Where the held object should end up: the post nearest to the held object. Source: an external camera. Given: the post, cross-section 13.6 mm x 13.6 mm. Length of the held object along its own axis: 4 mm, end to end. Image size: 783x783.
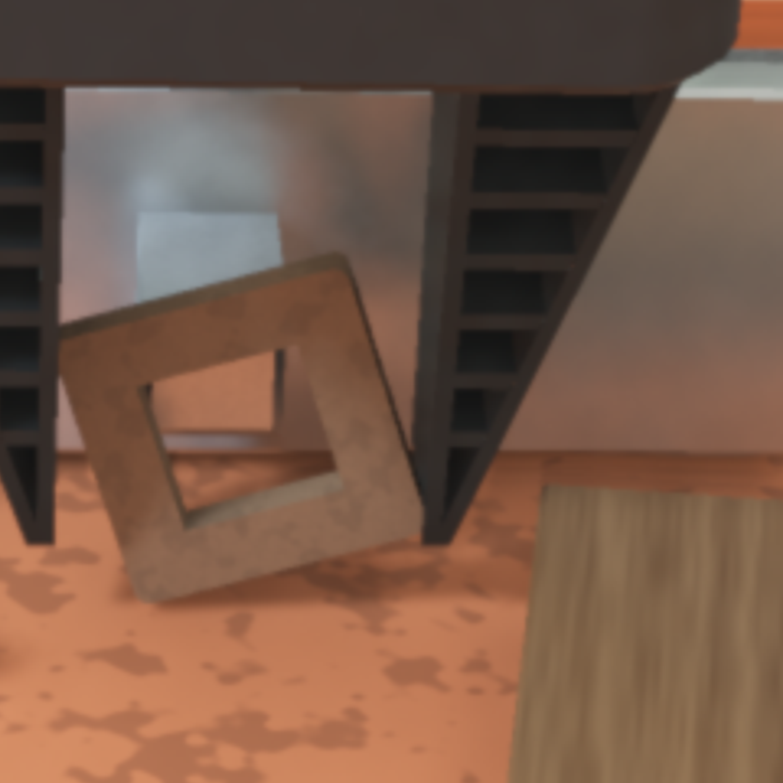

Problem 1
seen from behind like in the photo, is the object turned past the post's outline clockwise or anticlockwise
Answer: anticlockwise
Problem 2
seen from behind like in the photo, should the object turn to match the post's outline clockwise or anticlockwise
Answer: clockwise
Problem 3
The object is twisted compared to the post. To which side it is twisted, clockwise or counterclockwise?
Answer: Counterclockwise
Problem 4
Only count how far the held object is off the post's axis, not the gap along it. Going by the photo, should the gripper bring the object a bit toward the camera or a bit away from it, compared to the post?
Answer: A bit toward the camera, 3.4 mm.
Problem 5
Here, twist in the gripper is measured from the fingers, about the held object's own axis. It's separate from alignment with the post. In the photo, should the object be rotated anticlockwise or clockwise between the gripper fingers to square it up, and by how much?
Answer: It should be rotated 18.4° clockwise between the fingers.
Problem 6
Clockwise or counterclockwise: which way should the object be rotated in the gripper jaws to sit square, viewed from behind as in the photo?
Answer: Clockwise
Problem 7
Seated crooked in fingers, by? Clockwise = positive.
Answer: -18.4°
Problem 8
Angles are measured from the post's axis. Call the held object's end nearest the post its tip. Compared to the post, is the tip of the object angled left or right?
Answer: Right.
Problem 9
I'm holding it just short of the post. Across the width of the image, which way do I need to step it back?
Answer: To the left.
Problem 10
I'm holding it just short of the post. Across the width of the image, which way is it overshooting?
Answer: To the right.
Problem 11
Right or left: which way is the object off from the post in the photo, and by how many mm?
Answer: Right, 2.4 mm
